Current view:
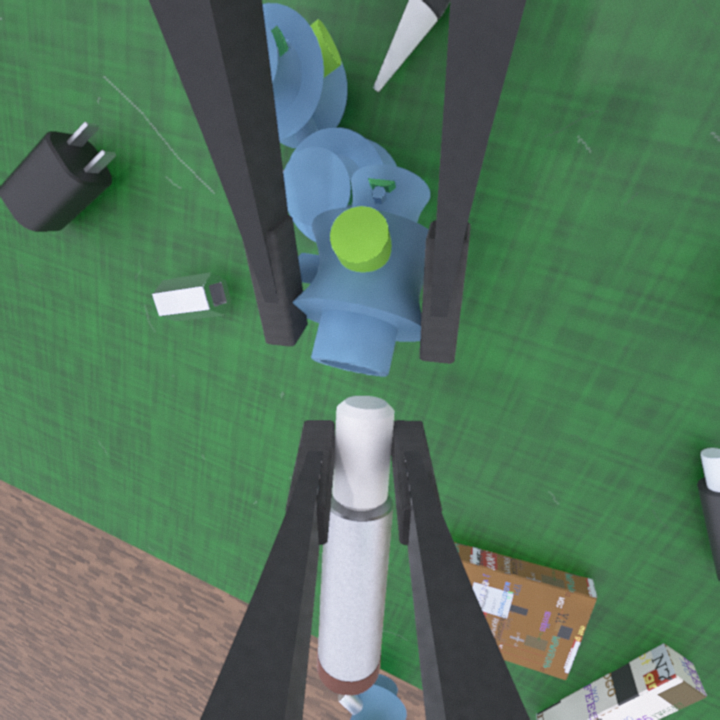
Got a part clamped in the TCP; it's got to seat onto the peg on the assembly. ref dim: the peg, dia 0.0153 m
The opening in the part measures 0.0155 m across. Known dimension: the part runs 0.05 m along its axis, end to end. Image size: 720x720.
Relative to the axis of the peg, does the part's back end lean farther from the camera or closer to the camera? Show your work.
If it were straight, the part would be seen about 76° from end-on
It's seen about 96° from end-on
Its back end leans 96 - 76 = 20° farther from the camera, so its leading end points closer to the camera
Answer: Farther

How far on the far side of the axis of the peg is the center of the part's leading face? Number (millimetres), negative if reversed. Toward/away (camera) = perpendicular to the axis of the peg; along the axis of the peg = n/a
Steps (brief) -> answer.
Leading end at (349, 367), peg at (366, 402)
Gap along the axis ≈ 9.4 mm
Pushed straight on, it lands at (347, 402)
Its miss has a component of 1.1 px closer to the camera
Scale that way ≈ 1.21 px/mm
Offset = 1.1 / 1.21 = 0.9 mm
Answer: -0.9

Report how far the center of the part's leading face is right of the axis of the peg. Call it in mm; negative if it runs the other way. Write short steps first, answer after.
Leading end at (349, 367), peg at (366, 402)
Gap along the axis ≈ 9.4 mm
Pushed straight on, it lands at (347, 402)
Its miss has a component of 18.5 px left
Scale that way ≈ 3.81 px/mm
Offset = 18.5 / 3.81 = 4.9 mm
Answer: -4.9

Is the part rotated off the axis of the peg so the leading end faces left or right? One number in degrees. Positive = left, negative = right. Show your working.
Leading end at (349, 367)
30 mm back along its center line: (374, 257)
If it were straight, that would be at (356, 246)
The difference has a component of 18.8 px right
At about 3.95 px/mm, that's 18.8 / 3.95 = 4.8 mm
Its back end leans asin(4.8 / 30) = 9° that way, so its leading end points left
Answer: +9
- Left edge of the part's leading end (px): (311, 358)
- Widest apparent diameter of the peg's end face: 42 px
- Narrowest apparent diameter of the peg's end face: 13 px
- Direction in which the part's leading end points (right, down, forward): [-0.22, 0.97, -0.12]
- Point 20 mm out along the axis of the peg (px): (371, 327)
